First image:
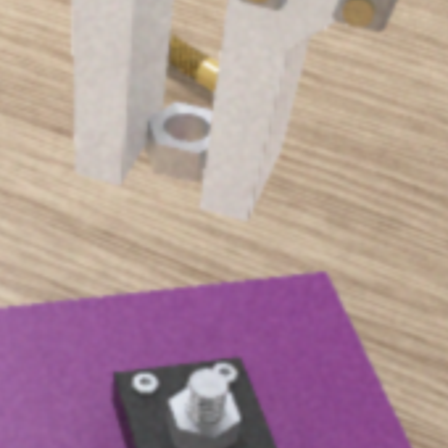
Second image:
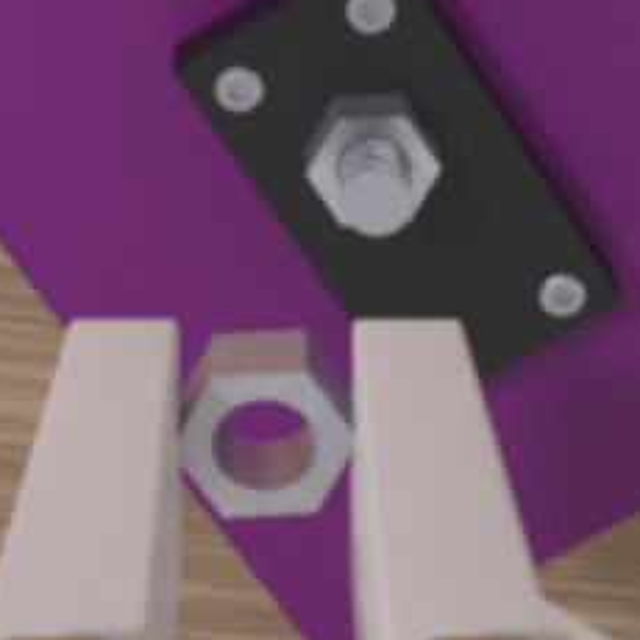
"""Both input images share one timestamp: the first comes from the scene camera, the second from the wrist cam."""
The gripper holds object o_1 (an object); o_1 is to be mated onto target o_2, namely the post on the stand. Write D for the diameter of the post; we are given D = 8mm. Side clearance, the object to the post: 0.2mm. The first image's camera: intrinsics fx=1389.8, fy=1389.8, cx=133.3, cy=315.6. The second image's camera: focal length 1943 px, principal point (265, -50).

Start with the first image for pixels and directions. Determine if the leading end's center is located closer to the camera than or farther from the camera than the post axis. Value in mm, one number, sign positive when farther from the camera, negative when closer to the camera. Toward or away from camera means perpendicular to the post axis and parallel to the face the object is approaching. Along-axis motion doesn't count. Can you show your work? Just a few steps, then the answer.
The first image: leading end at (183, 158), post at (209, 382)
The second image: leading end at (264, 398), post at (377, 204)
Let g be the gap along the axis, d the offset away from the first image's camera, and s the offset to the right in the first image
s ≈ -10.4 mm
In the first image it looks 38.7 mm out along the axis: 0.69 g + 0.72 d + 0.02 s = 38.7
In the second image it looks 14.7 mm out along the axis: 0.45 g - 0.89 d - 0.08 s = 14.7
Solving: g = 47.6 mm, d = 8.5 mm
Answer: 8.5
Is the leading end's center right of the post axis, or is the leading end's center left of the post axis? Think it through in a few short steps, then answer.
Leading end at (183, 158), post at (209, 382)
Gap along the axis ≈ 47.7 mm
Pushed straight on, it lands at (161, 345)
Its miss has a component of 52.3 px left
Scale that way ≈ 5.02 px/mm
Offset = 52.3 / 5.02 = 10.4 mm
Answer: Left
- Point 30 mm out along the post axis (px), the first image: (226, 270)
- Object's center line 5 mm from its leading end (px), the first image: (186, 135)
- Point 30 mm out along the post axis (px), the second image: (395, 350)
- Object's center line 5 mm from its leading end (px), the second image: (264, 432)
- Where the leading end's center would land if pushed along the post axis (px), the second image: (264, 153)
